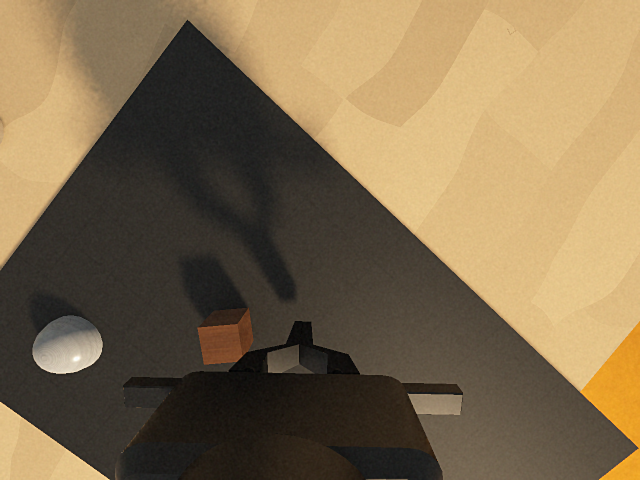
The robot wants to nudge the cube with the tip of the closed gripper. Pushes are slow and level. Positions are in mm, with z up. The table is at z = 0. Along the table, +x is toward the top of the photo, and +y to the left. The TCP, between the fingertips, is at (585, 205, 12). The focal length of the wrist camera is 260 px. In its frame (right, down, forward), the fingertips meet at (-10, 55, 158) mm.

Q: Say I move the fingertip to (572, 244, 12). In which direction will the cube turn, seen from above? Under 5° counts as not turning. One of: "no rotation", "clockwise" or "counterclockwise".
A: clockwise
